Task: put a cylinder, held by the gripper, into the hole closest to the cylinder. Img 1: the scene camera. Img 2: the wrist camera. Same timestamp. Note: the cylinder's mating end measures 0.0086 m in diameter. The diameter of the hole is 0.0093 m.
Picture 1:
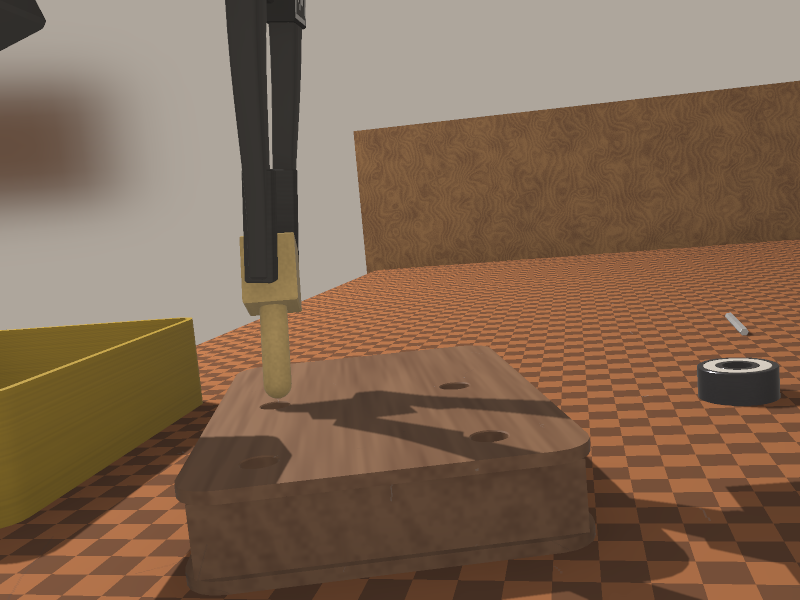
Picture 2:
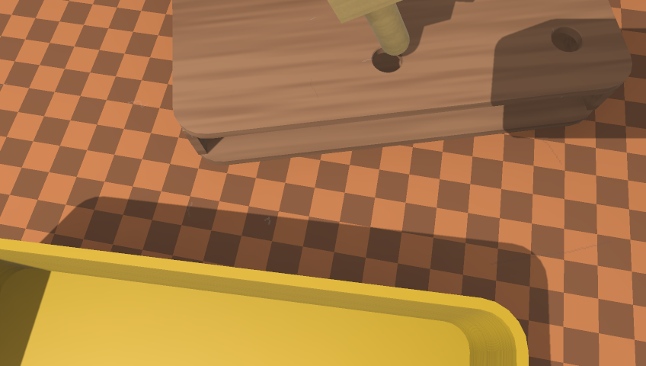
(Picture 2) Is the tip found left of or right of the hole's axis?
Right

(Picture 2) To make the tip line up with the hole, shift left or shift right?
Left

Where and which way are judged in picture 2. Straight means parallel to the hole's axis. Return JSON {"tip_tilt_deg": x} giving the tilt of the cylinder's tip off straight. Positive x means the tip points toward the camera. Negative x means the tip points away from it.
{"tip_tilt_deg": -6}

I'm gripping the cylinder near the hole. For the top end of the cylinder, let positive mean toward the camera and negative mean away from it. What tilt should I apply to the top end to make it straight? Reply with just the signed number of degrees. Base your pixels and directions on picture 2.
-6

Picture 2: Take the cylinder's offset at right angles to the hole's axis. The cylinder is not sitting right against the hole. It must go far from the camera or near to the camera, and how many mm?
Near to the camera, by 2.3 mm.

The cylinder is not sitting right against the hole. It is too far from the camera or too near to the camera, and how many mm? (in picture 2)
Too far from the camera, by 2.3 mm.
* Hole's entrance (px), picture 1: (275, 405)
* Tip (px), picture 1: (278, 398)
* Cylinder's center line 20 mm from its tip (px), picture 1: (274, 334)
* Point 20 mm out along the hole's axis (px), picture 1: (268, 341)
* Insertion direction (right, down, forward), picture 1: [0.09, 0.99, 0.12]
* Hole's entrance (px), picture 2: (387, 58)
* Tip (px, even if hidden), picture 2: (398, 48)
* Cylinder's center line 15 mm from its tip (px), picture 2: (384, 18)
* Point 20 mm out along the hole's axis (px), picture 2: (395, 14)
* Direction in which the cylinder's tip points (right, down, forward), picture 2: [0.40, 0.30, 0.87]
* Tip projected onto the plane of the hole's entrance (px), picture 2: (397, 53)
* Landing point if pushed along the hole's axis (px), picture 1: (279, 407)

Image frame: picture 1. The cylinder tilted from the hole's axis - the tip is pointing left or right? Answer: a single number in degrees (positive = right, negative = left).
-3
